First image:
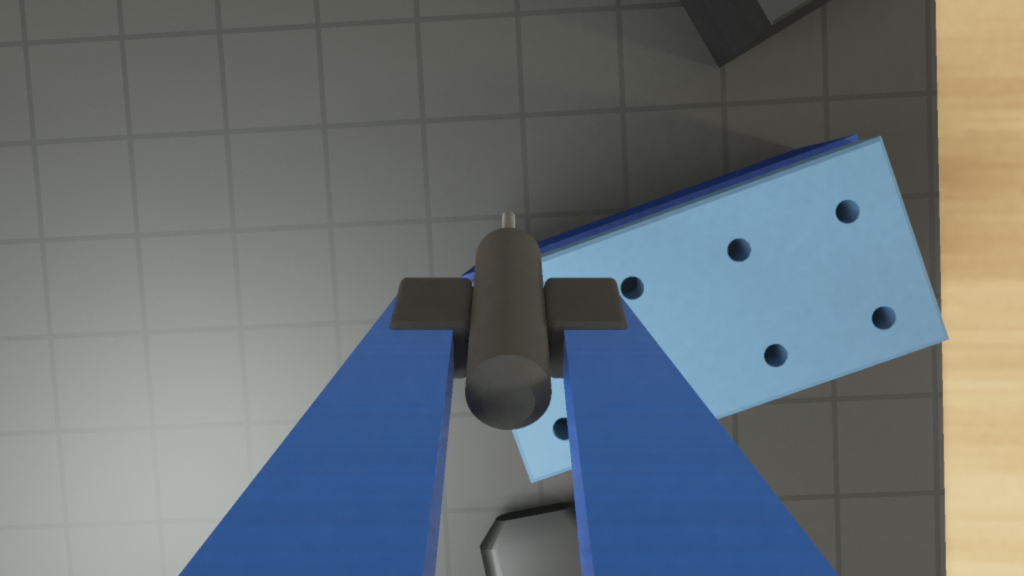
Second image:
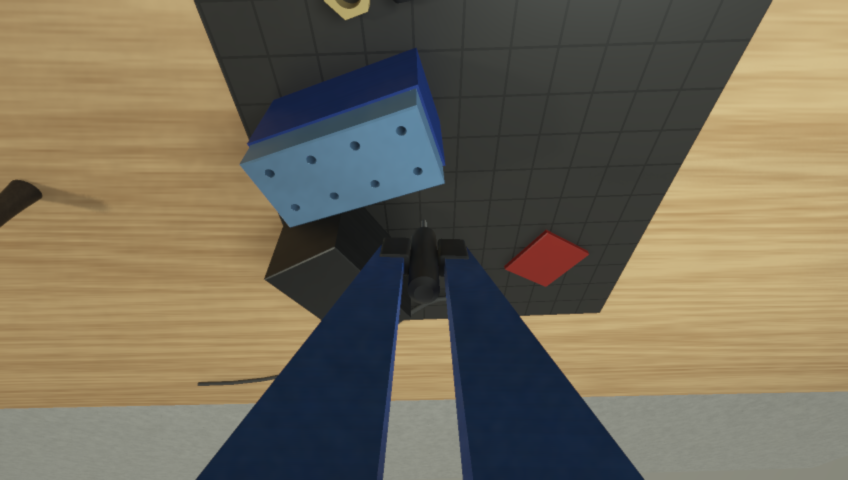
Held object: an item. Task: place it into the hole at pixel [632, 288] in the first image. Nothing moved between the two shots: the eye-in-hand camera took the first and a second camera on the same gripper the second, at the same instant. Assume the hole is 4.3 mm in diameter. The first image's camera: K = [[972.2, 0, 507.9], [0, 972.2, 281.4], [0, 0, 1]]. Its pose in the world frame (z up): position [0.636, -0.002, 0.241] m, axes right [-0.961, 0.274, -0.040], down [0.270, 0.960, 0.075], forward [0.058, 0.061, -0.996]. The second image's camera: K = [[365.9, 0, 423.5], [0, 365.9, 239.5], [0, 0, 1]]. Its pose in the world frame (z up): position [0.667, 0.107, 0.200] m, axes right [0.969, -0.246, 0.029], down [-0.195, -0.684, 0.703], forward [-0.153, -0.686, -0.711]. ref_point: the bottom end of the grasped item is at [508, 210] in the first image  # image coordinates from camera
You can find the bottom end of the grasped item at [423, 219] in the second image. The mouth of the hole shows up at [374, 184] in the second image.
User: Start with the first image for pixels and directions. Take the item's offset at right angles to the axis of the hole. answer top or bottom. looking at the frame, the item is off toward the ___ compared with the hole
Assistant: top

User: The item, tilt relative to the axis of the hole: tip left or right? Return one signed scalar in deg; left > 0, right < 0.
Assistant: 2

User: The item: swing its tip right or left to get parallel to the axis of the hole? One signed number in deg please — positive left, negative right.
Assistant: -2

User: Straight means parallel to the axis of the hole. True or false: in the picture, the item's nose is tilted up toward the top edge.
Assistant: True

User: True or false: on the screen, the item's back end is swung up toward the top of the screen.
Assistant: False

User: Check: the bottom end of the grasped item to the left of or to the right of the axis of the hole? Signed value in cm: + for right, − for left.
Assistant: -2.23

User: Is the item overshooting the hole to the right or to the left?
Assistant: left

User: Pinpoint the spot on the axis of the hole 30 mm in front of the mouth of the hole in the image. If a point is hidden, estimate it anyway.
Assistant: [649, 304]

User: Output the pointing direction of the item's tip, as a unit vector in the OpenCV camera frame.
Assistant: [0.00, -0.41, 0.91]

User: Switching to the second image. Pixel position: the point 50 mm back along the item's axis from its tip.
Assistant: [423, 272]

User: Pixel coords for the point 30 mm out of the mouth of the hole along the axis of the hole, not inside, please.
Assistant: [369, 229]

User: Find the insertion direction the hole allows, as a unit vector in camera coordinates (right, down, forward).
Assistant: [-0.03, -0.70, 0.71]

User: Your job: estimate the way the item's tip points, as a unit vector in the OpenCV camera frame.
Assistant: [0.00, -0.41, 0.91]

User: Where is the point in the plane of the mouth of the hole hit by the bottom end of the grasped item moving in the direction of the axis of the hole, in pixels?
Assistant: [423, 208]

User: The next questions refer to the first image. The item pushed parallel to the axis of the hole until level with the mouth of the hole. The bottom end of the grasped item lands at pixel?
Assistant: [510, 210]
